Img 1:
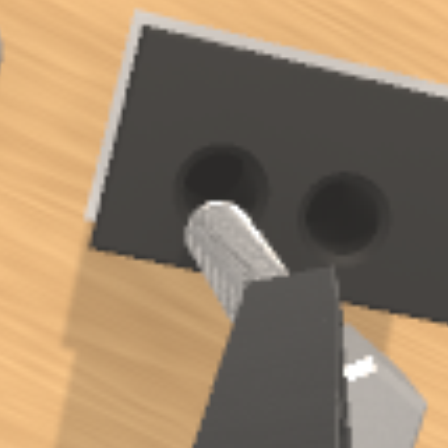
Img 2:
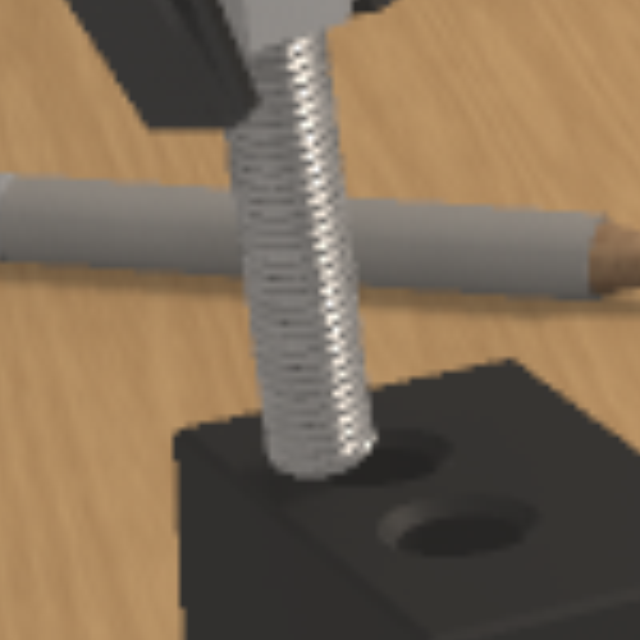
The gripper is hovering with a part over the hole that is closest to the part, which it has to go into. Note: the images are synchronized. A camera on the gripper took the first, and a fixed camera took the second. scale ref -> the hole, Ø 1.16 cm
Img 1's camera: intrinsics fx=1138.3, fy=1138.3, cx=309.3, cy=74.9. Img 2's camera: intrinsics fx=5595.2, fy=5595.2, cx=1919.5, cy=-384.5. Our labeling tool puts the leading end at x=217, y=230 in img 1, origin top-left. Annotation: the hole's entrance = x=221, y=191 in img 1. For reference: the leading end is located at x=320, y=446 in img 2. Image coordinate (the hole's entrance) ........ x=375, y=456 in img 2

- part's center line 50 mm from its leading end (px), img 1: x=323, y=396
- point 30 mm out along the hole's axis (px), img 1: x=233, y=222
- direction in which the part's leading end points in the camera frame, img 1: [-0.31, -0.24, 0.92]
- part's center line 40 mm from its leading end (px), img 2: x=276, y=93
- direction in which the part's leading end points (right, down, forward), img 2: [-0.04, 0.87, 0.50]
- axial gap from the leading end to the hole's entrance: 2.4 mm
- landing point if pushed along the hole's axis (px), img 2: x=321, y=470
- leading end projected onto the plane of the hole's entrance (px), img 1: x=216, y=227
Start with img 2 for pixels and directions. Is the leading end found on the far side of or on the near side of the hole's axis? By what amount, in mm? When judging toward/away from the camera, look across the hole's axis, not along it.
near side, 2.5 mm
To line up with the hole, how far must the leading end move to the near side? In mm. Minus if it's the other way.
-2.5
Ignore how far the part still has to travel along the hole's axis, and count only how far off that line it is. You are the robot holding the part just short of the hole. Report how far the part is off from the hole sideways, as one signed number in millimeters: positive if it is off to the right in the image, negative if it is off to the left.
-4.9 mm
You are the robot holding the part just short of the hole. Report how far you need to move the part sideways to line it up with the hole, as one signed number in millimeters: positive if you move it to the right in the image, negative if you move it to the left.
+4.9 mm
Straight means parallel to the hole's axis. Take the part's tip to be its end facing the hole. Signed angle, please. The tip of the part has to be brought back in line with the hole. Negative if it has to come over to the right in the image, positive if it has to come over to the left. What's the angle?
4°
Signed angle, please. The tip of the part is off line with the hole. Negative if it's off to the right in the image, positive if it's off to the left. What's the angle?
-4°
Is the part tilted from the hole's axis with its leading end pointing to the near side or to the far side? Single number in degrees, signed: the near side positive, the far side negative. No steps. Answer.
-16
